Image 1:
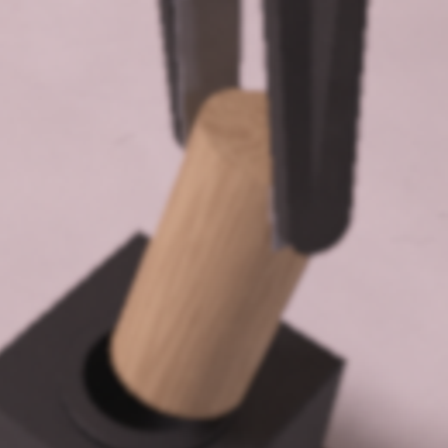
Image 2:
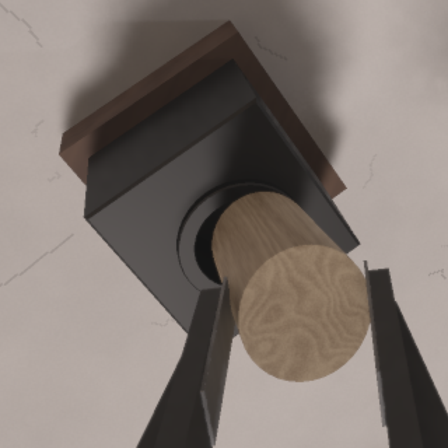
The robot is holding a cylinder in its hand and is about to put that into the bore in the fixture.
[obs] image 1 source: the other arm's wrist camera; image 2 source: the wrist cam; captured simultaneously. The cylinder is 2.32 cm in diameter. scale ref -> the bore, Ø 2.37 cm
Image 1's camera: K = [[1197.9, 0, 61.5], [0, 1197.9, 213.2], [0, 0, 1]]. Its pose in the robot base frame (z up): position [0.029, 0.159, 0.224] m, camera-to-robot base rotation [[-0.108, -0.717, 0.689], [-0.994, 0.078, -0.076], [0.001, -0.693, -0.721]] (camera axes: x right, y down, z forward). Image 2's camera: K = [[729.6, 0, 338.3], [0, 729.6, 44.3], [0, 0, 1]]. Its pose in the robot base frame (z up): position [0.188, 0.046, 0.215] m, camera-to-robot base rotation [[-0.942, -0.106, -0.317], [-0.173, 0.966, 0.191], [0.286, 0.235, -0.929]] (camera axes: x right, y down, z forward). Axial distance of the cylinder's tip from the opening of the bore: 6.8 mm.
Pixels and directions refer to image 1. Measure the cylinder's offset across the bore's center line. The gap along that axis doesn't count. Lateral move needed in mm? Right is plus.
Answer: -4.8 mm
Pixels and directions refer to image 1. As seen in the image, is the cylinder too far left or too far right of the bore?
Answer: Too far right
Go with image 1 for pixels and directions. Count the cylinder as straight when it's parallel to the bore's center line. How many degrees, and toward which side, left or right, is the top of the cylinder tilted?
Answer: 12.2 degrees, right
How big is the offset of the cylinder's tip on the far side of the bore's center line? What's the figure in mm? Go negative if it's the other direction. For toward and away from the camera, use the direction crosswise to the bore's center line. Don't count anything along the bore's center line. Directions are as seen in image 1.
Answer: -1.5
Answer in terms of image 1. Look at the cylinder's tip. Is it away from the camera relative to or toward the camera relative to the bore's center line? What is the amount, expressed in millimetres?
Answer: 1.5 mm toward
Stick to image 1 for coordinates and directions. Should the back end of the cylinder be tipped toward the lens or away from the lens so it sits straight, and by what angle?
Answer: Toward the lens, 7.1°
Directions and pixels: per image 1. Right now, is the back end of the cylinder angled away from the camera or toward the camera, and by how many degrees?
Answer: Away from the camera, 7.1 degrees
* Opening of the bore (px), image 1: [150, 374]
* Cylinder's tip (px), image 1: [180, 361]
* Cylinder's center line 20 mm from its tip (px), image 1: [217, 277]
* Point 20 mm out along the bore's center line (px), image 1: [156, 300]
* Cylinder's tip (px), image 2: [262, 241]
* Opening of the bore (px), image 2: [243, 243]
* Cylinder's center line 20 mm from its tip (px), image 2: [277, 266]
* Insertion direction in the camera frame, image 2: [-0.29, -0.23, 0.93]
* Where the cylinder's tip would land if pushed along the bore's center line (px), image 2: [257, 227]
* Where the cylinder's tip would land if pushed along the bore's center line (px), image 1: [177, 385]
